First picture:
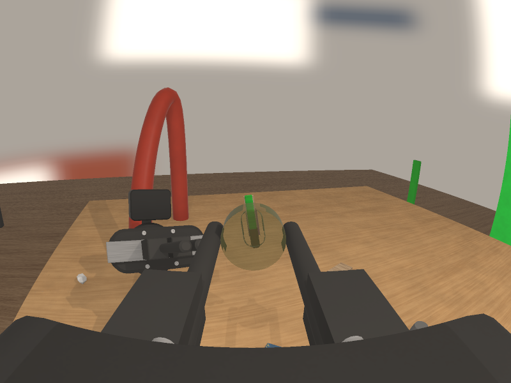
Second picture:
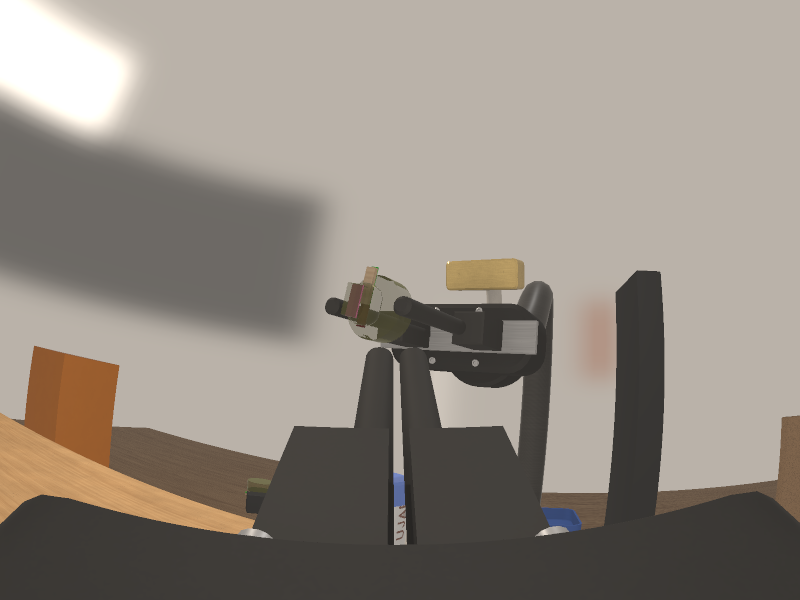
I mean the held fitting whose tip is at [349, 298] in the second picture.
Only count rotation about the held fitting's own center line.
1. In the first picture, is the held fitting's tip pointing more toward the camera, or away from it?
away
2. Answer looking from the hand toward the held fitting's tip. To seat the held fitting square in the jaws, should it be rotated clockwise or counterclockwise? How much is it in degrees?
8° clockwise
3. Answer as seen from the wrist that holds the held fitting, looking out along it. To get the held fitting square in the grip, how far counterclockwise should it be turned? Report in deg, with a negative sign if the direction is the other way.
-8
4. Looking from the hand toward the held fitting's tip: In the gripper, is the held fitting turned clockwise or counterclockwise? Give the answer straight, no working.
counterclockwise
